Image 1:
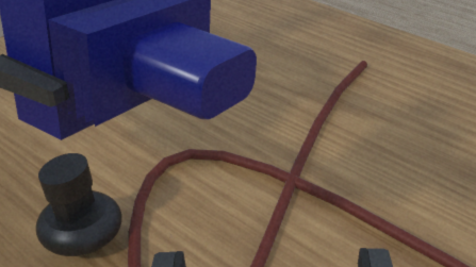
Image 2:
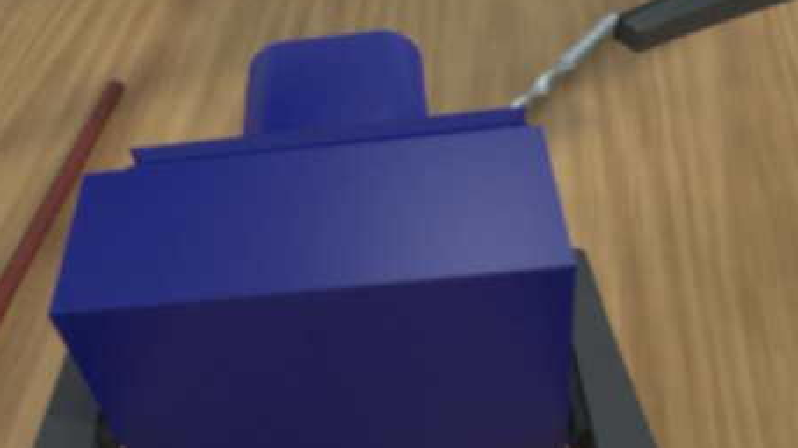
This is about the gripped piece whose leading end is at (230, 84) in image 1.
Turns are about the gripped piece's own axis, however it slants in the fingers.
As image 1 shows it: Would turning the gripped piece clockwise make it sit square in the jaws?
No
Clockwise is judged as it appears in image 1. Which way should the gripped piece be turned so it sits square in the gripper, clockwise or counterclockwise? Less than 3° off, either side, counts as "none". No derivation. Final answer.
Counterclockwise
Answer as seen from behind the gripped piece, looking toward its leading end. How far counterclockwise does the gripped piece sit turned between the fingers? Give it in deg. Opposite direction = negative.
7
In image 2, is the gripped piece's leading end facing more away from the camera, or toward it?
Away
